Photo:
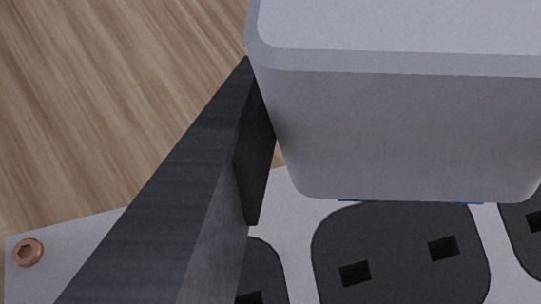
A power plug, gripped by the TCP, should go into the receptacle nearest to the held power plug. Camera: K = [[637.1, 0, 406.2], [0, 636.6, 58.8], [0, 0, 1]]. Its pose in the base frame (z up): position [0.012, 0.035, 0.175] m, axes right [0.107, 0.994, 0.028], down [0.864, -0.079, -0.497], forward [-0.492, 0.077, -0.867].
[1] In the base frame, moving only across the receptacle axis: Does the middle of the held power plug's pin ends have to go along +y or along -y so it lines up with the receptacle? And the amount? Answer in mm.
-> -y, 2.0 mm
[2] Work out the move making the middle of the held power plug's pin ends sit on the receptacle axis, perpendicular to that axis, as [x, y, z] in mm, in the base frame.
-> [5.2, -2.0, 0.0]
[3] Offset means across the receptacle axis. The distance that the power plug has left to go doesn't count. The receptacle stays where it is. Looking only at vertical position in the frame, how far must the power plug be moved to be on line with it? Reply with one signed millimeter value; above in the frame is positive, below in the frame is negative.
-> -5.4 mm
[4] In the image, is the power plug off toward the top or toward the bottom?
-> Top
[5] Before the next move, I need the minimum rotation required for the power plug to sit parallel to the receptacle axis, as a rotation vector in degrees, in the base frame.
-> [1, 1, 0]
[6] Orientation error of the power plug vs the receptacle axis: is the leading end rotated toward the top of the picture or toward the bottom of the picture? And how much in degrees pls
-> Down, 1°
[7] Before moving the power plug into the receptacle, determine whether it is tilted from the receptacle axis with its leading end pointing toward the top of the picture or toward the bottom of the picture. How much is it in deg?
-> Down, 1°
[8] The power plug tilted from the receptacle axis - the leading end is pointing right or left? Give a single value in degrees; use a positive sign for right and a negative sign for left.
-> 0
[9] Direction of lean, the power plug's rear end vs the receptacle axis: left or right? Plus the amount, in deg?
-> 0°
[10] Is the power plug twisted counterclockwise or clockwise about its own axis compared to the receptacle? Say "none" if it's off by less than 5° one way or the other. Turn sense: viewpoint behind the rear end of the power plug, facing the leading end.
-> Clockwise
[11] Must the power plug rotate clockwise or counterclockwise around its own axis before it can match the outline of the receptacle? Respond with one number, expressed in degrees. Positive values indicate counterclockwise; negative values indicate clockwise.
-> 17
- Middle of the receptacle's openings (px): (399, 260)
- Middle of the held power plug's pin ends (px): (410, 193)
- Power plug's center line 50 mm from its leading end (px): (426, 66)
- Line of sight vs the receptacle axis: 12°
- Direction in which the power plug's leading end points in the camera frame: [-0.04, 0.51, 0.86]
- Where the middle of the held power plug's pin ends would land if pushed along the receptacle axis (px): (406, 238)
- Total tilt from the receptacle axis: 1°
